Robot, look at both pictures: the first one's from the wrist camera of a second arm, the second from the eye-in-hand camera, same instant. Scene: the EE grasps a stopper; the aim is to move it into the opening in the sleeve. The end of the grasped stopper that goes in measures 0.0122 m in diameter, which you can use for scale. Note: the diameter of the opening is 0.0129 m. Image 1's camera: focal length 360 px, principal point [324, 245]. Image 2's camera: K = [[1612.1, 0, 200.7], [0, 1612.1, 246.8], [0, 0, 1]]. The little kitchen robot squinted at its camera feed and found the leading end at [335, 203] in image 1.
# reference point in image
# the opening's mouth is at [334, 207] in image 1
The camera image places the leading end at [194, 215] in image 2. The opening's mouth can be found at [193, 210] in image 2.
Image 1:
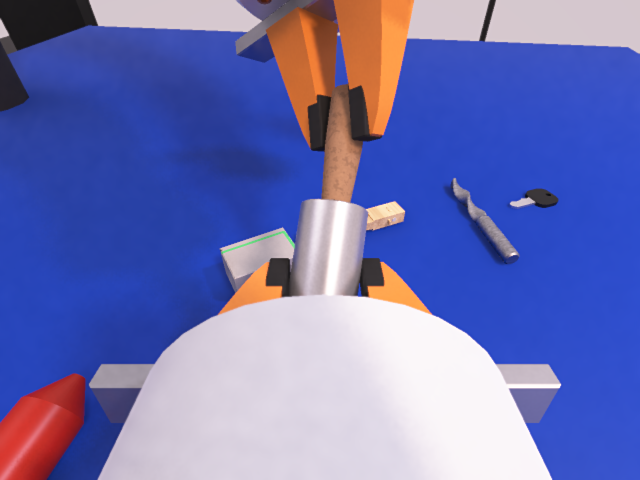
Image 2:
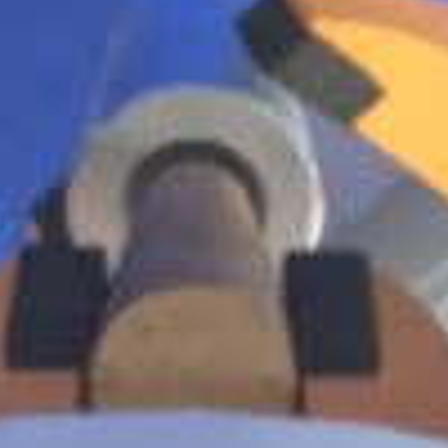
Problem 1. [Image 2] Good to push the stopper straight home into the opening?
Yes. It's lined up and straight, so slide it straight in.
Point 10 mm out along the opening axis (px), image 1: [338, 178]
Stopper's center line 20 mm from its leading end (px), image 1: [343, 144]
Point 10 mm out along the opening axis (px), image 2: [192, 245]
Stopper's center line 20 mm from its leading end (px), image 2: [193, 293]
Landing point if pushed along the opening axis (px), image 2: [194, 210]
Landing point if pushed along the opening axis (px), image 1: [334, 207]
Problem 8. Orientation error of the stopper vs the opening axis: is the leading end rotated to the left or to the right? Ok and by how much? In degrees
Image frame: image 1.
0°
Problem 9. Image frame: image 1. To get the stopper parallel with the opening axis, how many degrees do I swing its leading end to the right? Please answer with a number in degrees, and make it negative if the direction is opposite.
0
